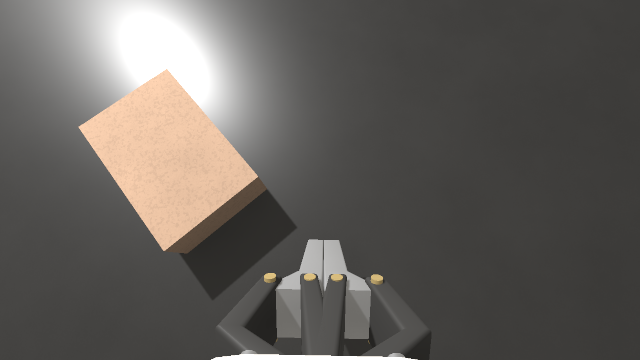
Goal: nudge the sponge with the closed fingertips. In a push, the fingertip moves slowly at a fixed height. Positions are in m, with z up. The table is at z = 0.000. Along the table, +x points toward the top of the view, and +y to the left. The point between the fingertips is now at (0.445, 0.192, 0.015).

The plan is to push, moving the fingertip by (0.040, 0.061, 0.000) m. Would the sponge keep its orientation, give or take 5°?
Yes

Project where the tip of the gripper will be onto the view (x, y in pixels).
(216, 185)

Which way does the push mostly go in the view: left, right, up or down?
left

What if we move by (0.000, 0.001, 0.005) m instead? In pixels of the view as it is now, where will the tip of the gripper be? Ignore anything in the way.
(321, 257)

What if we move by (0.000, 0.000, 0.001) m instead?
(323, 258)
